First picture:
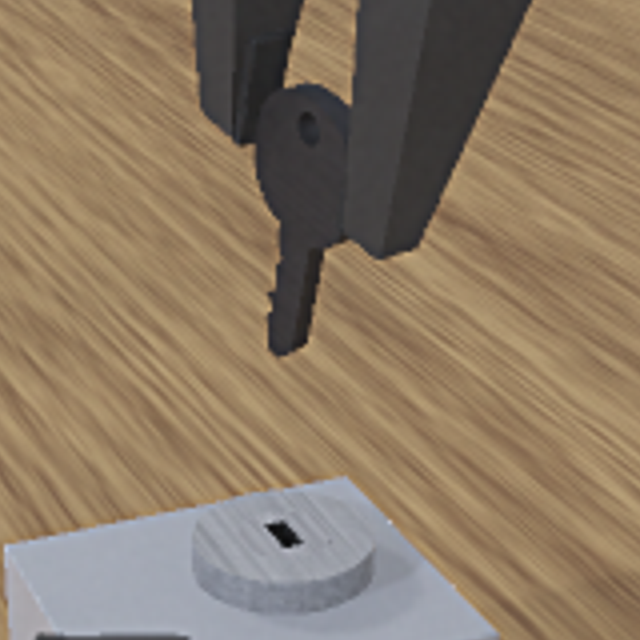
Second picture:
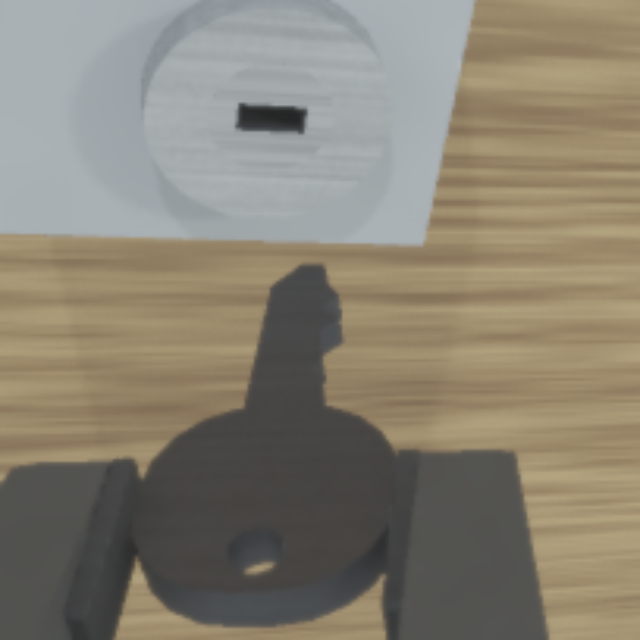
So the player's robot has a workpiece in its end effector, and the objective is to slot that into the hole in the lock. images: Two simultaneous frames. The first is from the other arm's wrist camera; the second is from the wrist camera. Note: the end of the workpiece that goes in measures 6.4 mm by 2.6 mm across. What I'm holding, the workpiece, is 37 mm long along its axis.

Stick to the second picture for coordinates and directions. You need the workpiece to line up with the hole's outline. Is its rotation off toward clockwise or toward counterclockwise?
It's off toward counterclockwise.
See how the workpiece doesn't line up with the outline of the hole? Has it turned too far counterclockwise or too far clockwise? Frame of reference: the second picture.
counterclockwise
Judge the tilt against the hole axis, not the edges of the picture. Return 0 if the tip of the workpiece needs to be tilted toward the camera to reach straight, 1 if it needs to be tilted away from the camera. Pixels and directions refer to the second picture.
0
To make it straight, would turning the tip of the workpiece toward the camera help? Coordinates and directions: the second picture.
Yes
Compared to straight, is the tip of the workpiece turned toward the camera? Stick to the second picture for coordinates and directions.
No
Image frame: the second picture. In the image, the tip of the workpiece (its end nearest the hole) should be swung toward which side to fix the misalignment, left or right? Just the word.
left
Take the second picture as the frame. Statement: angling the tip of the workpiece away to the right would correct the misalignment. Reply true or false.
false
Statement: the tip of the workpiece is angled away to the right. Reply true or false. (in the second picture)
true
